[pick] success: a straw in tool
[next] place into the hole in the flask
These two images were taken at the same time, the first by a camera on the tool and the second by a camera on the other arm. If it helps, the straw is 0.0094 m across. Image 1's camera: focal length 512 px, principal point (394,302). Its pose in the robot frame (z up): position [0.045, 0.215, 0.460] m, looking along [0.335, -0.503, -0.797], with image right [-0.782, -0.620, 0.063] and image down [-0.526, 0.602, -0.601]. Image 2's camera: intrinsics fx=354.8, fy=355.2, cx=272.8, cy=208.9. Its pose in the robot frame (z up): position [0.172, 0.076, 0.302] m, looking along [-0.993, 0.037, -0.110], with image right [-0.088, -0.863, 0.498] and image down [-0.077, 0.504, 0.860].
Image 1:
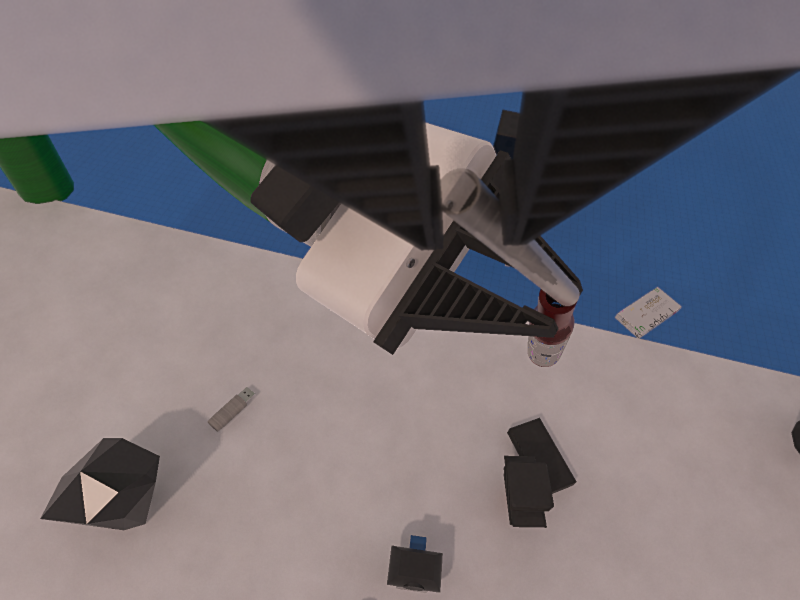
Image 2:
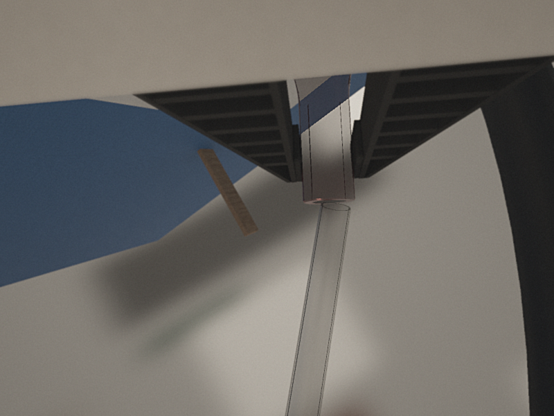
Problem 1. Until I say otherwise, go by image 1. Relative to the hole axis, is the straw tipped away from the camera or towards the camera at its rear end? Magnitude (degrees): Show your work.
Leading end at (567,294)
50 mm back along its center line: (541,270)
If it were straight, that would be at (580,253)
The difference has a component of 24.0 px towards the camera
At about 2.96 px/mm, that's 24.0 / 2.96 = 8.1 mm
Its rear end leans asin(8.1 / 50) = 9° that way, so its leading end points away from the camera
Final answer: Towards, 9 deg
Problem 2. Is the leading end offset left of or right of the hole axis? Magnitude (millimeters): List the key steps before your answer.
Leading end at (567,294), hole at (558,296)
Gap along the axis ≈ 1.4 mm
Pushed straight in, it lands at (567,295)
Its miss has a component of 8.5 px right
Scale that way ≈ 2.53 px/mm
Offset = 8.5 / 2.53 = 3.4 mm
Final answer: Right, 3.4 mm
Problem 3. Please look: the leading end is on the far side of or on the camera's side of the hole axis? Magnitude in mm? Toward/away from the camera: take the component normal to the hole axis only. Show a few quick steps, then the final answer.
Image 1: leading end at (567,294), hole at (558,296)
Image 2: leading end at (335,206), hole at (328,201)
Let g be the gap along the axis, d the offset away from image 1's camera, and s the offset to the right in image 1
s ≈ 3.4 mm
In image 1 it looks 1.4 mm out along the axis: 0.27 g + 0.96 d - 0.03 s = 1.4
In image 2 it looks 1.6 mm out along the axis: 1.0 g - 0.02 d + 0.09 s = 1.6
Solving: g = 1.3 mm, d = 1.2 mm
Final answer: Far side, 1.2 mm
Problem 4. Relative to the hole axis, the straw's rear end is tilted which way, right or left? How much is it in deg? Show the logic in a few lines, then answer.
Leading end at (567,294)
50 mm back along its center line: (541,270)
If it were straight, that would be at (580,253)
The difference has a component of 32.7 px left
At about 3.23 px/mm, that's 32.7 / 3.23 = 10.1 mm
Its rear end leans asin(10.1 / 50) = 12° that way, so its leading end points right
Final answer: Left, 12 deg
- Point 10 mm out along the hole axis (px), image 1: (559,289)
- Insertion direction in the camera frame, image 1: [0.23, 0.25, 0.94]
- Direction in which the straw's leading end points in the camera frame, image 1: [0.46, 0.14, 0.87]
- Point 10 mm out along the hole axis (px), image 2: (330,235)
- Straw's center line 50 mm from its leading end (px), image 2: (308,378)
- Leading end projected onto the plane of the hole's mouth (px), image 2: (335,202)
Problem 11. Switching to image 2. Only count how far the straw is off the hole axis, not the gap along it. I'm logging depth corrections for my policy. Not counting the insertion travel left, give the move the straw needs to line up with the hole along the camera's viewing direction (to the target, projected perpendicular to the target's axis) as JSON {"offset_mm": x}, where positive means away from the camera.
{"offset_mm": -3.0}
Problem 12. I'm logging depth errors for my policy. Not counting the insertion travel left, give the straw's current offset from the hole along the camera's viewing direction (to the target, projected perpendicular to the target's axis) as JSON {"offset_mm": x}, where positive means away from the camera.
{"offset_mm": 3.0}
